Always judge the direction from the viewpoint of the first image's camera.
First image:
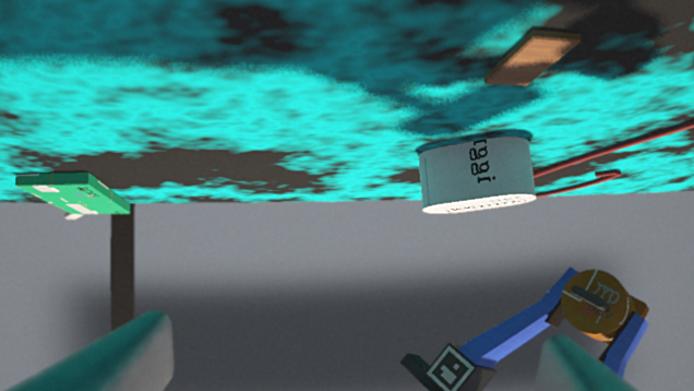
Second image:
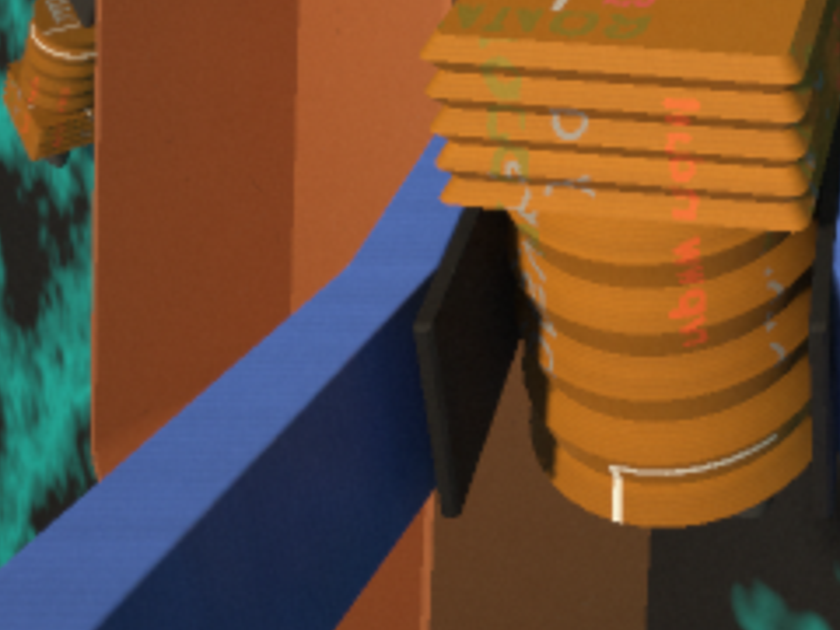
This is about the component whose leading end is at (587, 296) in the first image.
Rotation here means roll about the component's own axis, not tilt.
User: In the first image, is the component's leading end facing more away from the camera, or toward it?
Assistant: Toward
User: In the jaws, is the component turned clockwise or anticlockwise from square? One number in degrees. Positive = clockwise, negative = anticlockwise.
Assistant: -7
